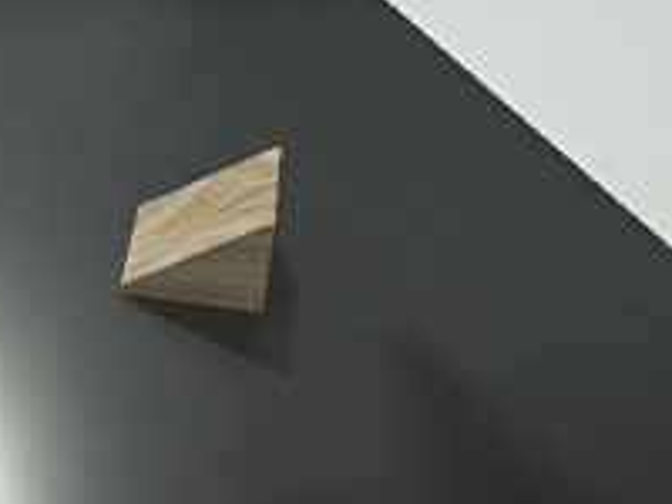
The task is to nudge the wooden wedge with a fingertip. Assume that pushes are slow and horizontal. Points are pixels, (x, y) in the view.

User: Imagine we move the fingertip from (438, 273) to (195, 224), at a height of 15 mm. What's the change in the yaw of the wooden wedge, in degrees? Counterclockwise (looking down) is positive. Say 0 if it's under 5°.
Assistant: -32
